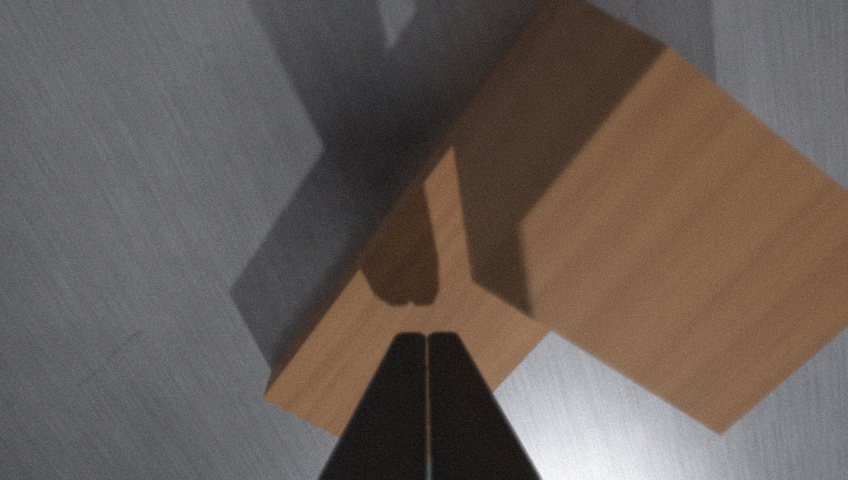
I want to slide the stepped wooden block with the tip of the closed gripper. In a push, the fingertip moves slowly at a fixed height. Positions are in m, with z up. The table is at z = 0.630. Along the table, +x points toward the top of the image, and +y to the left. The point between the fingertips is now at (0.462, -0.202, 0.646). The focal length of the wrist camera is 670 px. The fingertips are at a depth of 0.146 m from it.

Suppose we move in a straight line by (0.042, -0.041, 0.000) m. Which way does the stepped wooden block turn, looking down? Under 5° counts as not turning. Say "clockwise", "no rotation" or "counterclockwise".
counterclockwise

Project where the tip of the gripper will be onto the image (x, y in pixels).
(642, 166)

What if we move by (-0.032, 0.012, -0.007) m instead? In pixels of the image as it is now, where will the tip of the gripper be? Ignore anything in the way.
(380, 437)
